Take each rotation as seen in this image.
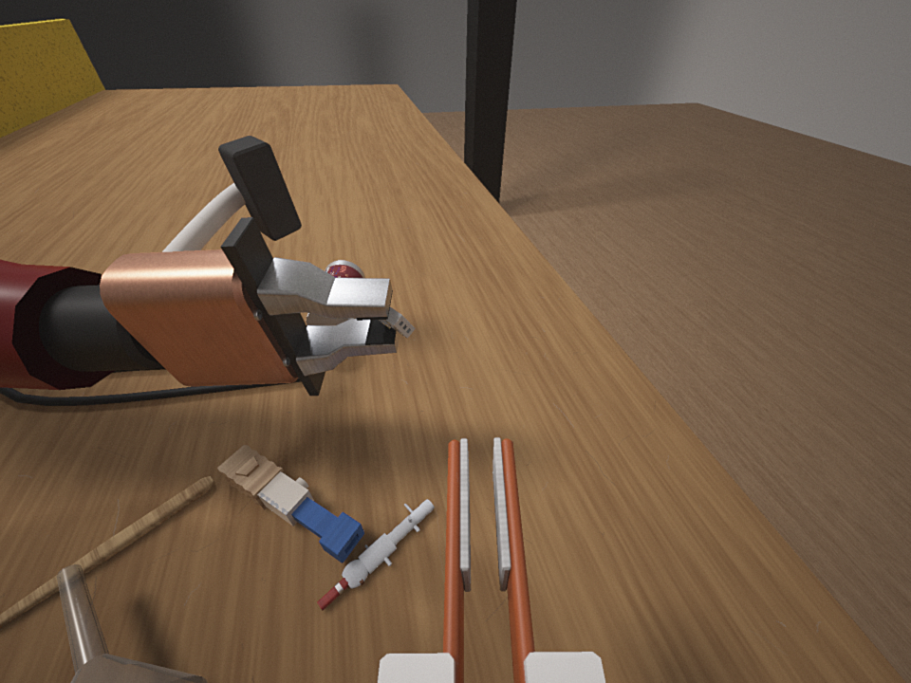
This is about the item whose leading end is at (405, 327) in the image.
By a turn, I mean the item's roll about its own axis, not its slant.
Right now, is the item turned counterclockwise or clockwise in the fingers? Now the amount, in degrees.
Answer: 23° counterclockwise
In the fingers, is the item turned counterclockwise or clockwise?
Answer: counterclockwise
